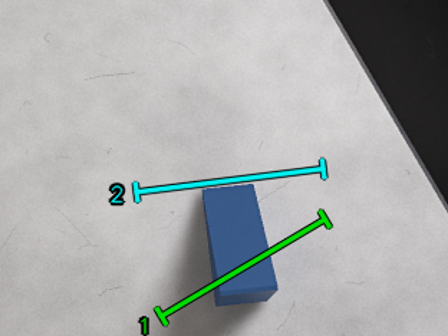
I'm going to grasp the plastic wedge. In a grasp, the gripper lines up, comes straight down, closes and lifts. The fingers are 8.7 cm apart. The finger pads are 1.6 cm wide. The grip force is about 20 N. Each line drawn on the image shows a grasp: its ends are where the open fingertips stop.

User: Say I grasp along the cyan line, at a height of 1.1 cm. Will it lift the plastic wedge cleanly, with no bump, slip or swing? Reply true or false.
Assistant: false
